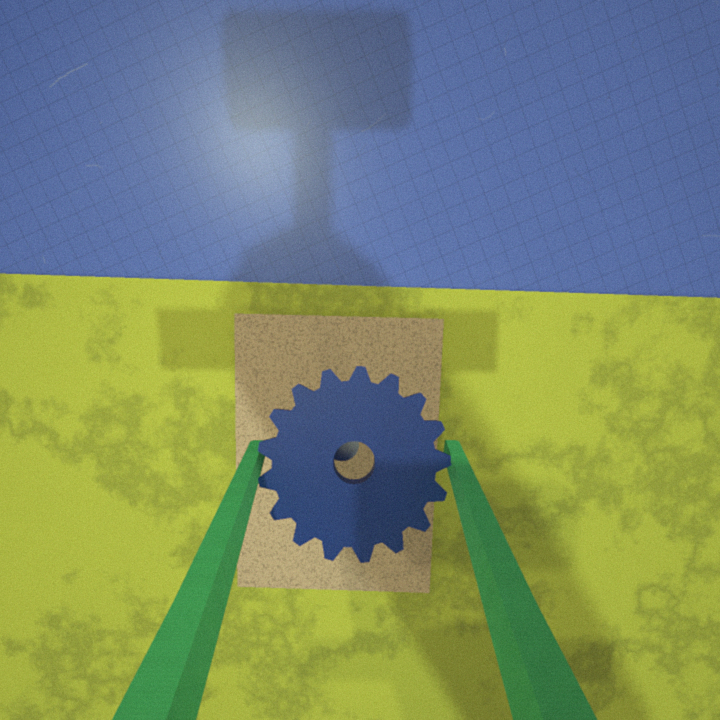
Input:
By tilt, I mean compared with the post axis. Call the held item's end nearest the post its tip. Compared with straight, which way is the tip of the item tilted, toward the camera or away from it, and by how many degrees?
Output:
Away from the camera, 12°

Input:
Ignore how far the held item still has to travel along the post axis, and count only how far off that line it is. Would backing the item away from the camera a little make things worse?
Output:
Yes

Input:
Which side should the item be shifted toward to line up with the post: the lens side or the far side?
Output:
the lens side

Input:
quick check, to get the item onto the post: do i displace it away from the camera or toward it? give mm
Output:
toward the camera, 2.0 mm

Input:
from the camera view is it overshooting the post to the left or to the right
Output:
to the right

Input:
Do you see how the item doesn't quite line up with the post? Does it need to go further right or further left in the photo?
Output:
It needs to go further left.

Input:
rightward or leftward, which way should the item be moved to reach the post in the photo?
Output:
leftward
